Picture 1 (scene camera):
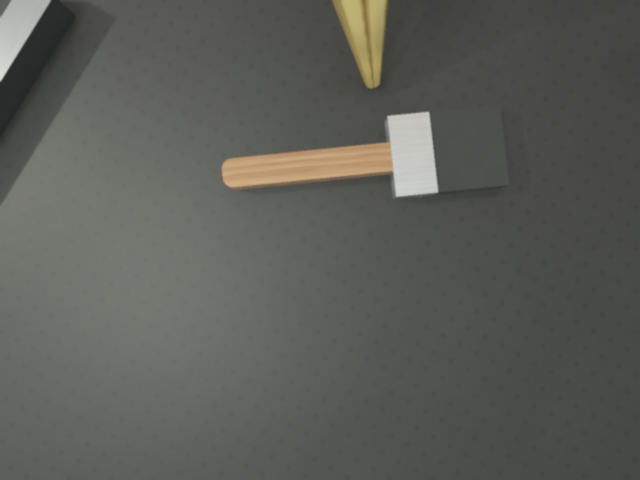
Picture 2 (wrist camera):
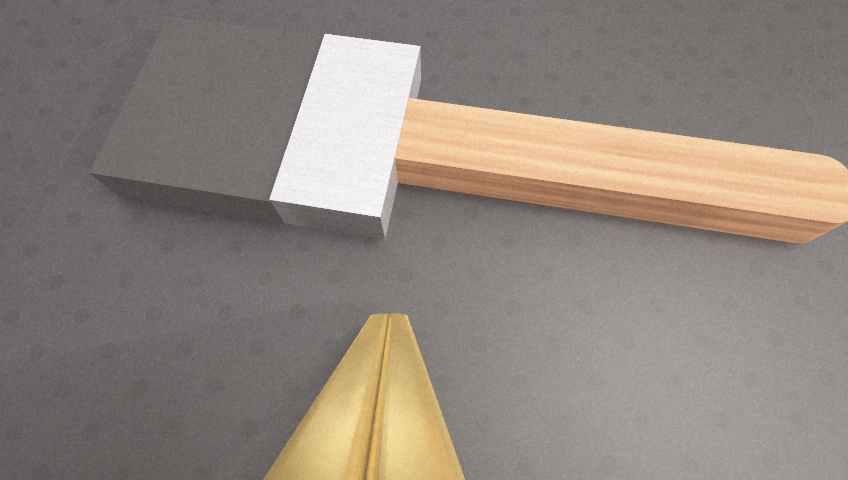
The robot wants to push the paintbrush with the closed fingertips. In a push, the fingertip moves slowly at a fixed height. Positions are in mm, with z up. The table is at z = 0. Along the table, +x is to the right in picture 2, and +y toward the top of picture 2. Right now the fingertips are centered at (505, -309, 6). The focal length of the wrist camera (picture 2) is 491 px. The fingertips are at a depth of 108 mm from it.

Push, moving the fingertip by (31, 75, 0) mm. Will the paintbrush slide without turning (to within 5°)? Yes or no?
No
